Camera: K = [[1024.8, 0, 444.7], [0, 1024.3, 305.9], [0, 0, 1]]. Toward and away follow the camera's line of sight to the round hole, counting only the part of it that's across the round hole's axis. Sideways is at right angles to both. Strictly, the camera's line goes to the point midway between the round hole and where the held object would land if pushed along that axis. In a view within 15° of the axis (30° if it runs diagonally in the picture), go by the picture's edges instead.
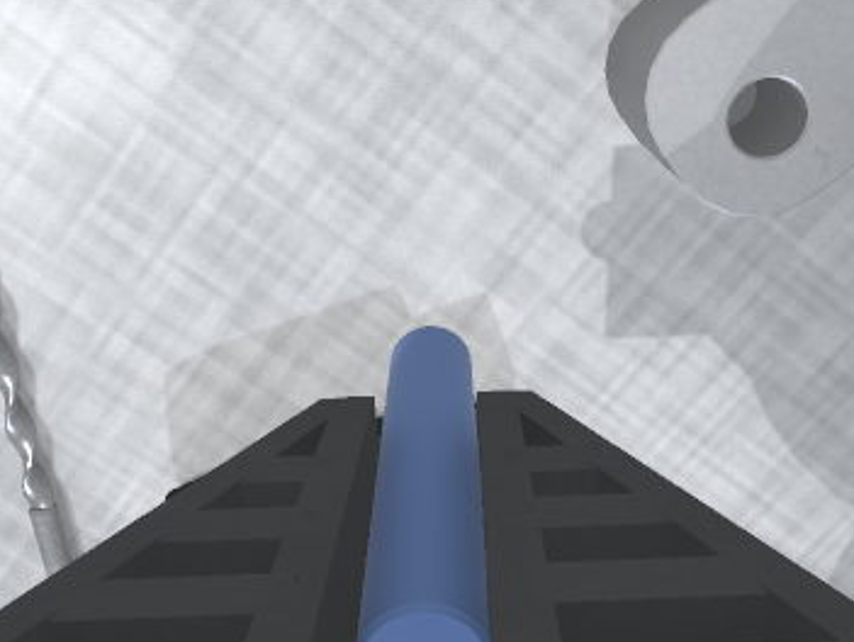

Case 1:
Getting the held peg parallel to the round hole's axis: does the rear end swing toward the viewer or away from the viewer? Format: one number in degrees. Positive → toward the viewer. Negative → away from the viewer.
-1
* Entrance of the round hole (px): [768, 118]
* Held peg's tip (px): [430, 362]
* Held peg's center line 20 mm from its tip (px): [428, 465]
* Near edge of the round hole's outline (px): [751, 84]
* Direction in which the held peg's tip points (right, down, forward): [-0.01, -0.33, 0.95]
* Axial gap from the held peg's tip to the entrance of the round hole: 12.5 mm
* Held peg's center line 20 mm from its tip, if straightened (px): [431, 468]
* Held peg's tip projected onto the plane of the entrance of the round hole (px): [430, 315]
